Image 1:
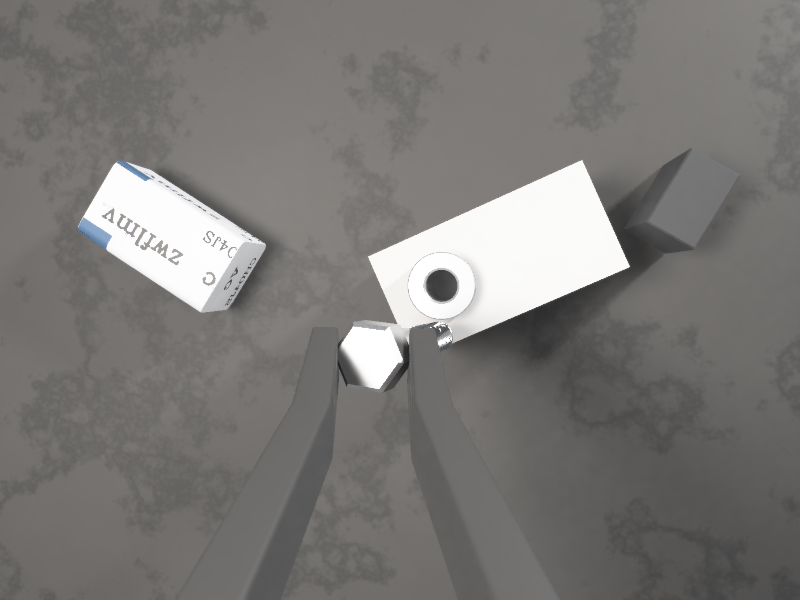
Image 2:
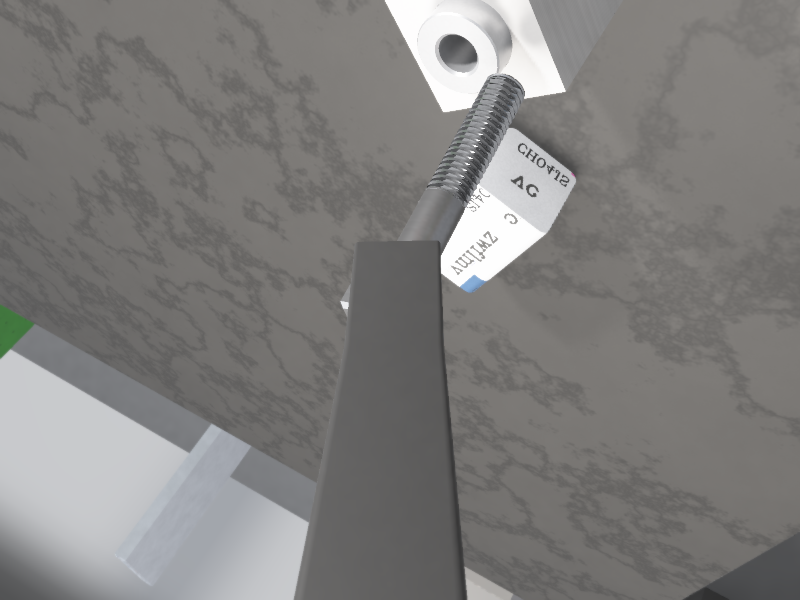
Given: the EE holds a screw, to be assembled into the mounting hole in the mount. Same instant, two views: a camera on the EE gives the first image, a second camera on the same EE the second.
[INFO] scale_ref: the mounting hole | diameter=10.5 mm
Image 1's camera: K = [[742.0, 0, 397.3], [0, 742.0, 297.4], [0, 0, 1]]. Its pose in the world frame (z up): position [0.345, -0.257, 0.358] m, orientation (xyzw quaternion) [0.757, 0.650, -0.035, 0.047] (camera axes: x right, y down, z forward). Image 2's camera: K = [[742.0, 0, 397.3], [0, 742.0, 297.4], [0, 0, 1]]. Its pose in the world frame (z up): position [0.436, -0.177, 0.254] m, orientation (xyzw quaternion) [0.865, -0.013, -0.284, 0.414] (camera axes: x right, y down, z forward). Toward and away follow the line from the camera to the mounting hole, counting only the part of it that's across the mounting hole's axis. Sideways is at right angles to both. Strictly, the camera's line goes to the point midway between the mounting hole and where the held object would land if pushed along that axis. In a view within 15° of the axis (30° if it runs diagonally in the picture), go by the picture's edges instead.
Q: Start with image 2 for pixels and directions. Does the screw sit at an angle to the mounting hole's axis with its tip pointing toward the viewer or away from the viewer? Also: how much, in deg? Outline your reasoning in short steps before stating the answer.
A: Tip at (506, 87)
30 mm back along its center line: (450, 189)
If it were straight, that would be at (447, 170)
The difference has a component of 15.3 px away from the viewer
At about 3.02 px/mm, that's 15.3 / 3.02 = 5.1 mm
Its rear end leans asin(5.1 / 30) = 10° that way, so its tip points toward the viewer
Answer: 10° toward
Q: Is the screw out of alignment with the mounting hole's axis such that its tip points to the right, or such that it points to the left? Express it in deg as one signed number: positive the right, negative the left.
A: -6
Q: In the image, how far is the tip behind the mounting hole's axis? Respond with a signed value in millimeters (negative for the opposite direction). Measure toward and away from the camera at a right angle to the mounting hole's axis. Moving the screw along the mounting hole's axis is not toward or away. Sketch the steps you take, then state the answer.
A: Tip at (506, 87), mounting hole at (456, 55)
Gap along the axis ≈ 7.1 mm
Pushed straight in, it lands at (518, 69)
Its miss has a component of 27.1 px toward the viewer
Scale that way ≈ 3.26 px/mm
Offset = 27.1 / 3.26 = 8.3 mm
Answer: -8.3
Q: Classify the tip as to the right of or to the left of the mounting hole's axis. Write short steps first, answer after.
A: Tip at (506, 87), mounting hole at (456, 55)
Gap along the axis ≈ 7.1 mm
Pushed straight in, it lands at (518, 69)
Its miss has a component of 58.0 px to the right
Scale that way ≈ 4.2 px/mm
Offset = 58.0 / 4.2 = 13.8 mm
Answer: Right
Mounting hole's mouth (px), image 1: (441, 285)
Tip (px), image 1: (438, 336)
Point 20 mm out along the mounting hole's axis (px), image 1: (437, 286)
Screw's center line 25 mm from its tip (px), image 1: (416, 343)
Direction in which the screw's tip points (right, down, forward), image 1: [0.31, -0.02, 0.95]
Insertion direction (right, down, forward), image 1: [0.11, -0.03, 0.99]
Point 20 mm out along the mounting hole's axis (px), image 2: (418, 104)
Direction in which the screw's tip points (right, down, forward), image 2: [0.45, -0.83, 0.33]
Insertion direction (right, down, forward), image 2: [0.48, -0.72, 0.50]
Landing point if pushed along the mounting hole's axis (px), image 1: (439, 335)
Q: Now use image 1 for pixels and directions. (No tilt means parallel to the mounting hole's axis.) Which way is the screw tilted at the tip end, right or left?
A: Right
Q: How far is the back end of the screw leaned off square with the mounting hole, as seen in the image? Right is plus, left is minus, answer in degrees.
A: -12°
